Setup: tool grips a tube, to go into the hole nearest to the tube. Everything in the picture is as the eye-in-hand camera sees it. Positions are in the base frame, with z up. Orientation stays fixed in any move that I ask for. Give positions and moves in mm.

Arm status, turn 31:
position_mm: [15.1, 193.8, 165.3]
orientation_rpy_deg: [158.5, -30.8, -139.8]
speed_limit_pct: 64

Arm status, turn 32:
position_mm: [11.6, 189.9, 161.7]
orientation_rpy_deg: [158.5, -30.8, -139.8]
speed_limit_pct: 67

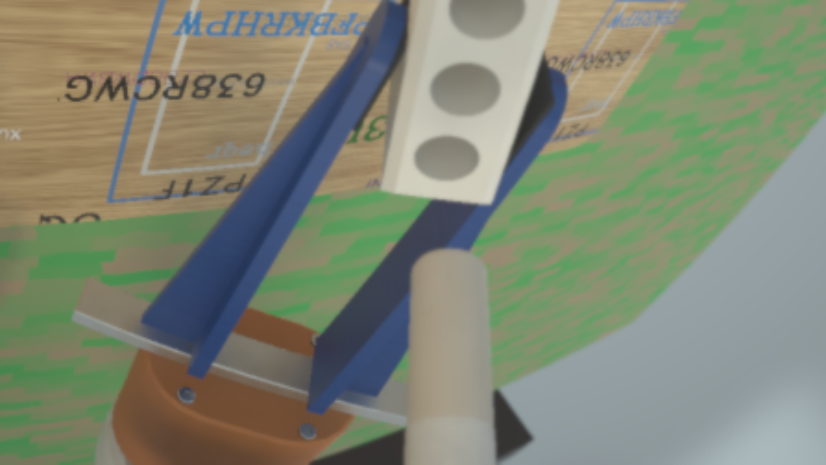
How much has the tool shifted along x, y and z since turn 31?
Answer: [-3.5, -3.9, -3.6]
